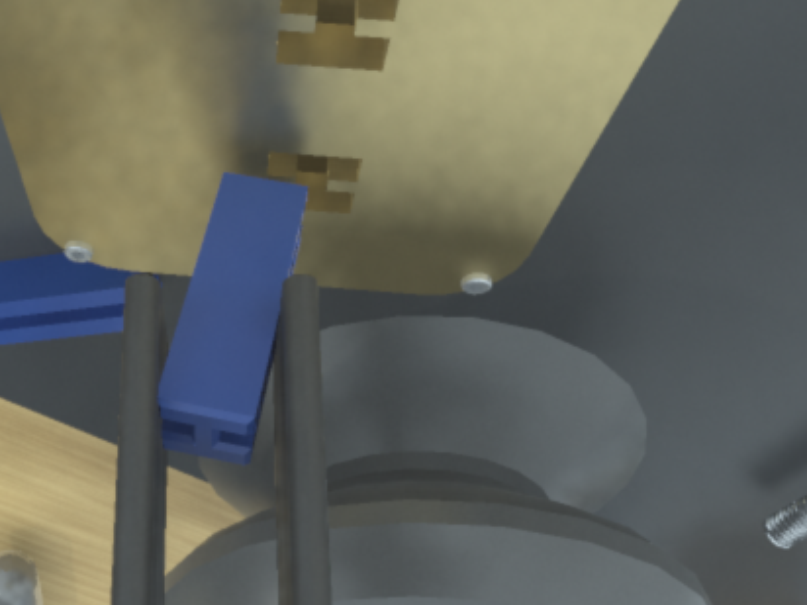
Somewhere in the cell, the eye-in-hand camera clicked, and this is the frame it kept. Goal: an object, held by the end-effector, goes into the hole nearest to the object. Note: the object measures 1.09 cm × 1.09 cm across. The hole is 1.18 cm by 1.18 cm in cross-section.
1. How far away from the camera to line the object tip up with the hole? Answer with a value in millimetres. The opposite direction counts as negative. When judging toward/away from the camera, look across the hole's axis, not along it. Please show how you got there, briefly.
Tip at (264, 205), hole at (311, 184)
Gap along the axis ≈ 3.6 mm
Pushed straight in, it lands at (266, 183)
Its miss has a component of 2.0 px away from the camera
Scale that way ≈ 4.66 px/mm
Offset = 2.0 / 4.66 = 0.4 mm
Answer: -0.4

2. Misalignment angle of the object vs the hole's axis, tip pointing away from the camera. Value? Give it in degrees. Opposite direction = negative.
8

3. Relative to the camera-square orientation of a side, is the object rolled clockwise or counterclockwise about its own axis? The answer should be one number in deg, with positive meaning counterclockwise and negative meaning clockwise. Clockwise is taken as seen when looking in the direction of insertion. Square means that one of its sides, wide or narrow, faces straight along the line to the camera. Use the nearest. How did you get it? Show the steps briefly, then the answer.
Across its tip, its midline runs from (228, 199) to (299, 211)
Square to the camera, that would run from (229, 196) to (298, 214)
So it's rolled about 7° counterclockwise
Answer: 7

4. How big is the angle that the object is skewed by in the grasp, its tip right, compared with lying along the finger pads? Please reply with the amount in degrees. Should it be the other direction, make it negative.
12

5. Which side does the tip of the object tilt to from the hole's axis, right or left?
Right

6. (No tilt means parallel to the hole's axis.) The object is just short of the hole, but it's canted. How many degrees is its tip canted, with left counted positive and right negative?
-7°

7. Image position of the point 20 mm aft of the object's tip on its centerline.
(232, 325)

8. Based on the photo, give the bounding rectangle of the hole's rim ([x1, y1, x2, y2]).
[265, 151, 361, 213]

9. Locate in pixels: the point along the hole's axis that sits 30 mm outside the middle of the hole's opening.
(297, 390)
